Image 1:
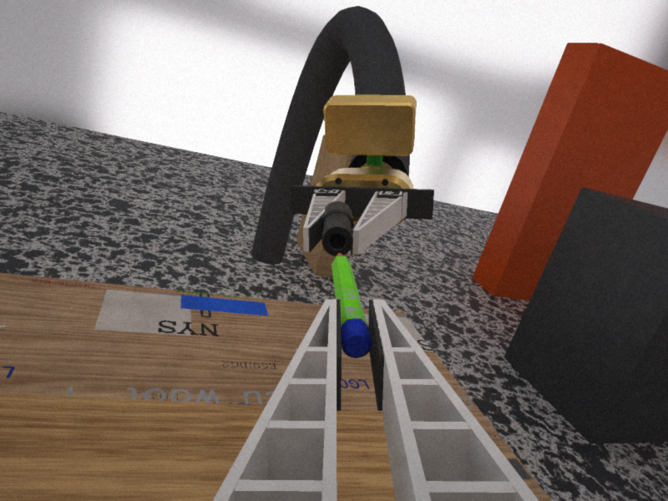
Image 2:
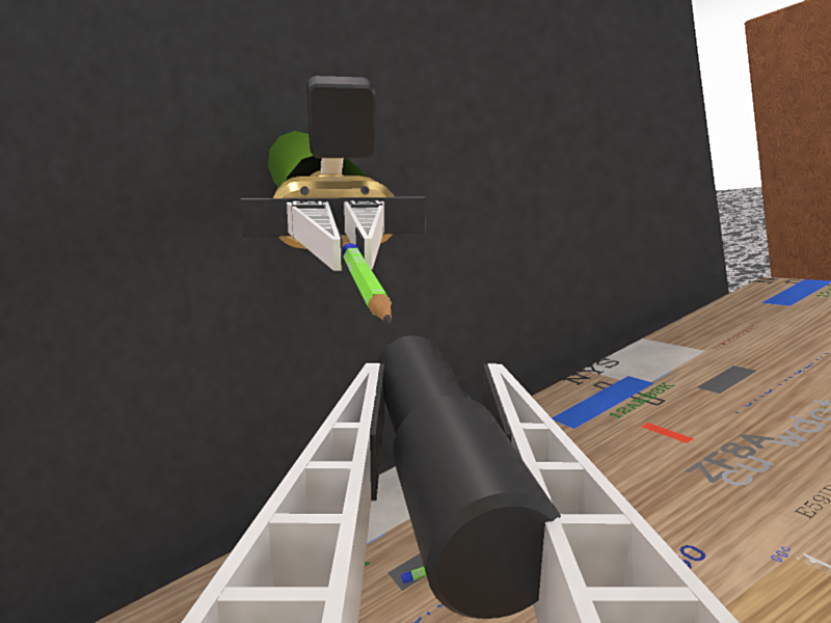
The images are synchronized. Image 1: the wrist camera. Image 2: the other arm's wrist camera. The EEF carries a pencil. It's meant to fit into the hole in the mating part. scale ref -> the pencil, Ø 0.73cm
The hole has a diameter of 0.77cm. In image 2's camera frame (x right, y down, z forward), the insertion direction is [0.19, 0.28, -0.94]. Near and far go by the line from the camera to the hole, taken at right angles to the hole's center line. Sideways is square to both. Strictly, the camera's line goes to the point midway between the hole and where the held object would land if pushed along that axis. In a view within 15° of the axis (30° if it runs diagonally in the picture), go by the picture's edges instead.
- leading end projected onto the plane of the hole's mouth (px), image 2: [407, 359]
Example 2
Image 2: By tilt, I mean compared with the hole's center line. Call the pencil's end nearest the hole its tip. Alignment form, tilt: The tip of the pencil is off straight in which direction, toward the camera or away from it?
The tip is off straight by 3° away from the camera.
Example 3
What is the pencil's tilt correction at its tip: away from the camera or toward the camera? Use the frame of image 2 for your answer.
The tip needs 3° toward the camera.
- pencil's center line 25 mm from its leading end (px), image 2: [375, 296]
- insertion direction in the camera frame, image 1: [0.00, -0.27, 0.96]
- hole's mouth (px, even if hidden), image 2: [410, 367]
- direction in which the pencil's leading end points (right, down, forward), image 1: [-0.04, -0.24, 0.97]
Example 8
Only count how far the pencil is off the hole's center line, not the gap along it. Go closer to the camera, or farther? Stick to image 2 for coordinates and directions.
Farther.
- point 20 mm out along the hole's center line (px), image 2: [396, 337]
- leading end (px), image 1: [338, 253]
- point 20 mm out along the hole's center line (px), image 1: [337, 253]
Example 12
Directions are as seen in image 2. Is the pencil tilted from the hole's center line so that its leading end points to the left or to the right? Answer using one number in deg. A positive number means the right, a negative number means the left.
1
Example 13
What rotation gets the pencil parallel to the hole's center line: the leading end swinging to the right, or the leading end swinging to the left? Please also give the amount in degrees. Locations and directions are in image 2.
1° left
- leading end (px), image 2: [390, 323]
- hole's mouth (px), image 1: [337, 241]
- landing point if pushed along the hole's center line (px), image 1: [338, 237]
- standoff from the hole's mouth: 26 mm
